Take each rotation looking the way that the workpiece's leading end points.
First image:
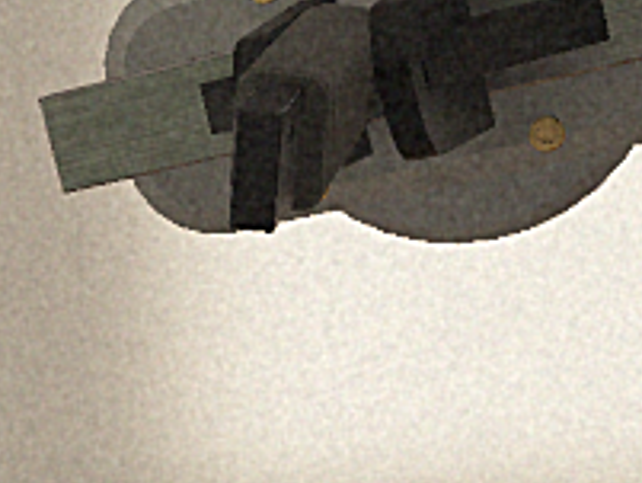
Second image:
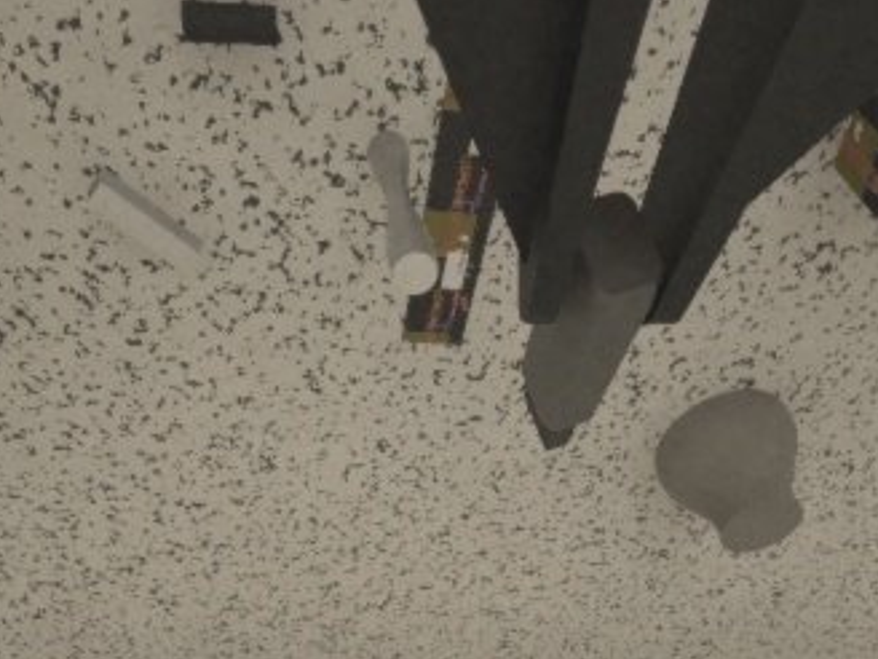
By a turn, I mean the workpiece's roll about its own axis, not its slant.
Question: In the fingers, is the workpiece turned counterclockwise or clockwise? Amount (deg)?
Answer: Counterclockwise, 20°
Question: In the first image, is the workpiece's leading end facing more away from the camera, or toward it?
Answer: Toward
